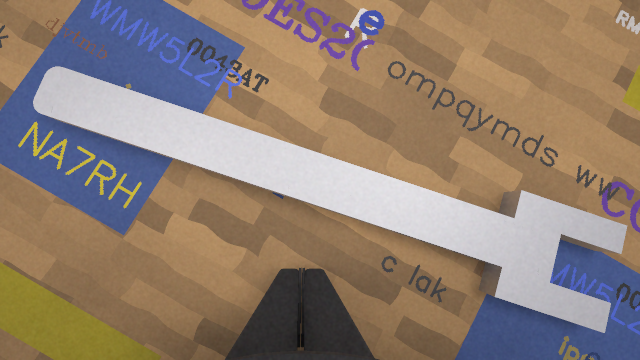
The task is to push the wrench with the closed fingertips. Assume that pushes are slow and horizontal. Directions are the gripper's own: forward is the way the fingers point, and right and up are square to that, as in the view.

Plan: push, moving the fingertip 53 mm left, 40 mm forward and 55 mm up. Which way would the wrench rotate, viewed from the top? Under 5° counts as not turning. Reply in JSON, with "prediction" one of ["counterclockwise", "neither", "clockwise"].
{"prediction": "clockwise"}
